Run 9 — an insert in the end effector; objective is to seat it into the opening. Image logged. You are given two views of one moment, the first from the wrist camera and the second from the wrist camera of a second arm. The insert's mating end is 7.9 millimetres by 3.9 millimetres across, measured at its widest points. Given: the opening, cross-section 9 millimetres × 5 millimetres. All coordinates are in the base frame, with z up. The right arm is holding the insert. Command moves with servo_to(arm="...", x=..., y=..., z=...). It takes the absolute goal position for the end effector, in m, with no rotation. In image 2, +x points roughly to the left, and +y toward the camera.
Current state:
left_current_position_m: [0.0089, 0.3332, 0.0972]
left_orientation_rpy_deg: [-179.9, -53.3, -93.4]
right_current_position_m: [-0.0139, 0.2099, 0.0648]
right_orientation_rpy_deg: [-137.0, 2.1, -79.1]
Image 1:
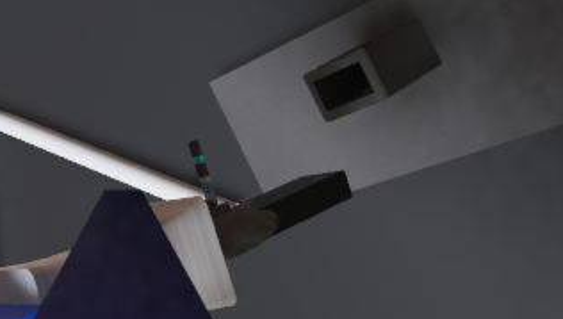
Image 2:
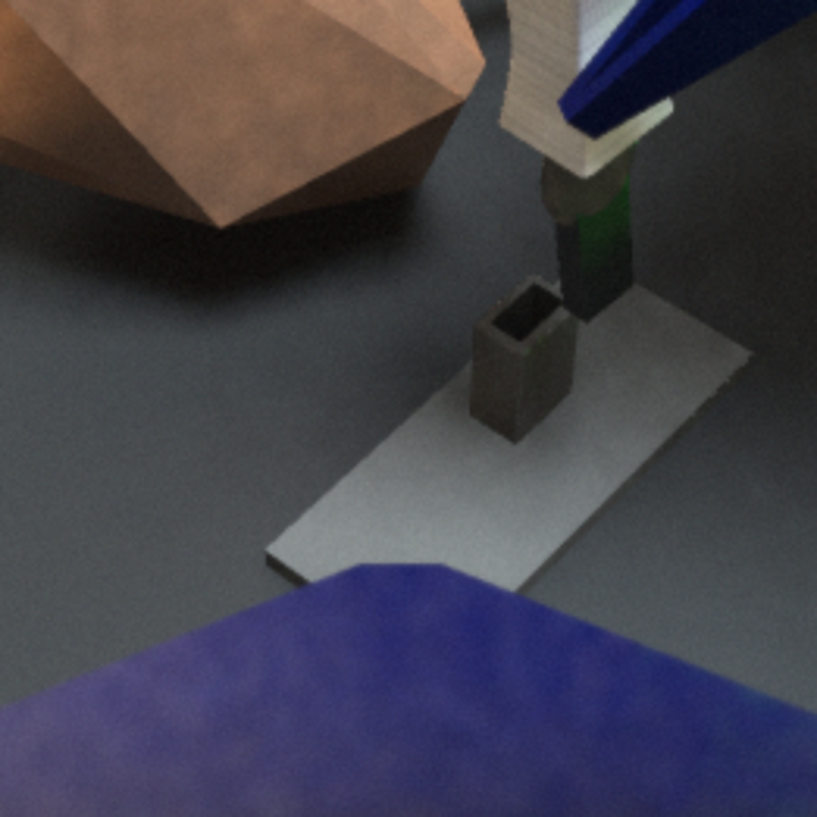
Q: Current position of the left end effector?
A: [0.0089, 0.3332, 0.0972]
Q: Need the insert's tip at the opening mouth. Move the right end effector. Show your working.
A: Now at [-0.0139, 0.2099, 0.0648]
Move by [0.0069, -0.0086, -0.0110]
x: -0.0139 + 0.0069 = -0.0070
y: 0.2099 - 0.0086 = 0.2013
z: 0.0648 - 0.0110 = 0.0538
Answer: servo_to(arm="right", x=-0.0070, y=0.2013, z=0.0538)
